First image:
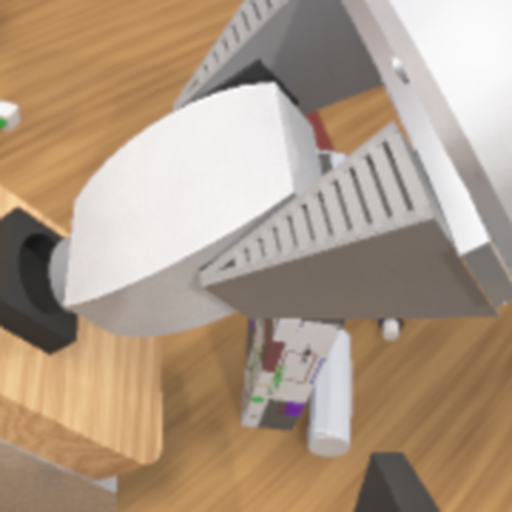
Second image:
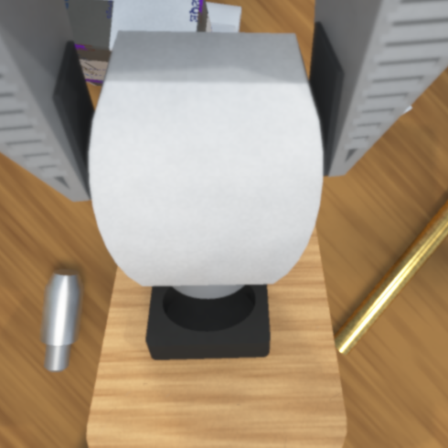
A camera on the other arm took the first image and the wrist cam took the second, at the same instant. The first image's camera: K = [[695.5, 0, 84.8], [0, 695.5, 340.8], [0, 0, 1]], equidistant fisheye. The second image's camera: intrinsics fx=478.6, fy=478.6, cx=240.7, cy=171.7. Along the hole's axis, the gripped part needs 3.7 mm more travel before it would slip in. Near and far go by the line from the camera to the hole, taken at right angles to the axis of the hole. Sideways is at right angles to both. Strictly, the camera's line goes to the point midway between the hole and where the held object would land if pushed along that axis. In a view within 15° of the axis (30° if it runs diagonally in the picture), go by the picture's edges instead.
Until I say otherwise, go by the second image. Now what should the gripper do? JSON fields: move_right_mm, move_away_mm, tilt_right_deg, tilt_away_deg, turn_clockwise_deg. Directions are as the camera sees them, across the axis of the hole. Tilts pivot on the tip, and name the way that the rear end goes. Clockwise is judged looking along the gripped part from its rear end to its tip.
{"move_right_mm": -0.8, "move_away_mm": -6.0, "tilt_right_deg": -4, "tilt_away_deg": 1, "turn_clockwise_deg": 2}
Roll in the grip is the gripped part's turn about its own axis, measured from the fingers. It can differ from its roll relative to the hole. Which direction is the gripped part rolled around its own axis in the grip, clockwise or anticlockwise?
Clockwise
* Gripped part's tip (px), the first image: (71, 277)
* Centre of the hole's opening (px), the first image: (45, 272)
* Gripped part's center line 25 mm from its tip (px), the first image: (142, 239)
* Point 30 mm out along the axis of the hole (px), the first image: (129, 219)
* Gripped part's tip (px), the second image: (208, 274)
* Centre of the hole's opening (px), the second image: (209, 300)
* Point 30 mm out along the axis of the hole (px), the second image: (200, 235)
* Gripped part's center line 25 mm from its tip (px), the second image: (208, 218)
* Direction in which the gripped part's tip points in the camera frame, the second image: [-0.05, 0.70, 0.71]
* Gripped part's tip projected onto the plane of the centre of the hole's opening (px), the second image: (209, 281)
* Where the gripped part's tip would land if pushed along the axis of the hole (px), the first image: (61, 283)
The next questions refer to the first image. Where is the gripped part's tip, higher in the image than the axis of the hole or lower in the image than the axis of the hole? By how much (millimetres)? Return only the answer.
Lower, 4.7 mm
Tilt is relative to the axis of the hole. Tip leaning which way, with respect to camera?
Away from the camera.
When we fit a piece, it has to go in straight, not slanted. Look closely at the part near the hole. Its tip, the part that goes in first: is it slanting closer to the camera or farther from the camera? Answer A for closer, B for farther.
B
